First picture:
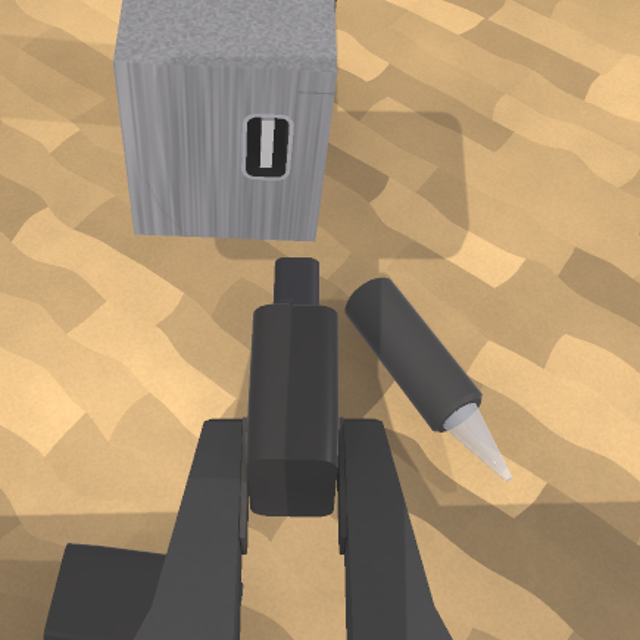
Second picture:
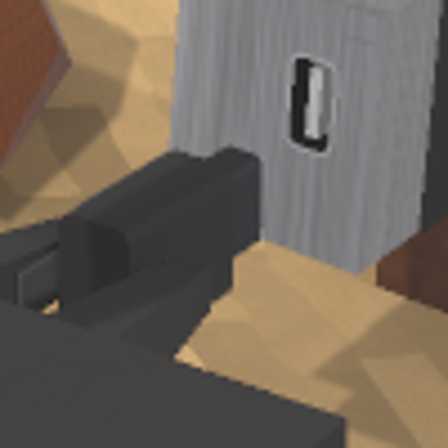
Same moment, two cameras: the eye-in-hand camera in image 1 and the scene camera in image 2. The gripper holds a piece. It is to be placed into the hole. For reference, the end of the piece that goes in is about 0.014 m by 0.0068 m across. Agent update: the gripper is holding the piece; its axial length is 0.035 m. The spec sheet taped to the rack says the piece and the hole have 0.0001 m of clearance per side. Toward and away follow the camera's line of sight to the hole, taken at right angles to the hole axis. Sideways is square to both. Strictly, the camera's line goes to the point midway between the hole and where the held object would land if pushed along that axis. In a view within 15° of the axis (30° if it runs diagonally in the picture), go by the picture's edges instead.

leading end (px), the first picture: (297, 283)
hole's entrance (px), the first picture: (267, 148)
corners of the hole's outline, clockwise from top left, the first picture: (247, 116), (290, 118), (285, 177), (245, 176)
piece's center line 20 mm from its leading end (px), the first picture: (294, 394)
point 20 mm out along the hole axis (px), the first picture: (265, 240)
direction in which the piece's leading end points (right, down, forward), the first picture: [0.02, -0.84, 0.54]
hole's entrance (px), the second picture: (311, 104)
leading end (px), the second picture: (242, 194)
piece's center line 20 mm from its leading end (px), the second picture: (159, 246)
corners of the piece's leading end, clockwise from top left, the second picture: (223, 142), (263, 155), (261, 245), (221, 232)
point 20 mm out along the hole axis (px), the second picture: (237, 151)
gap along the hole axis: 26 mm
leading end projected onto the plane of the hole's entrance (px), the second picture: (340, 131)
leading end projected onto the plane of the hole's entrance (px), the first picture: (296, 160)
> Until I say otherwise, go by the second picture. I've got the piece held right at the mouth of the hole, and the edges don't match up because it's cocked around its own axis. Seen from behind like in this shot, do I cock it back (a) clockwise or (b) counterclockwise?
a
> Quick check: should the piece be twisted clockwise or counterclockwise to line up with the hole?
clockwise
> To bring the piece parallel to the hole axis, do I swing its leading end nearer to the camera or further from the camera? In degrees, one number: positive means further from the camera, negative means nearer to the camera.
1
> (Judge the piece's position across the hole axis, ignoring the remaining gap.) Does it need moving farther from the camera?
Yes.
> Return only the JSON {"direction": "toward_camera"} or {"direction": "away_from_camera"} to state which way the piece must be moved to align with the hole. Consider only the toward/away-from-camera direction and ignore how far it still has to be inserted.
{"direction": "away_from_camera"}
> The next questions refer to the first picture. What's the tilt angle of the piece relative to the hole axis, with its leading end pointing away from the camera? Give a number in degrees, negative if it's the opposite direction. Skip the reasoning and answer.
-1
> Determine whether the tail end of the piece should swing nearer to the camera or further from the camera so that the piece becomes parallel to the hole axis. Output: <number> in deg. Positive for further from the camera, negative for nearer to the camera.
-1
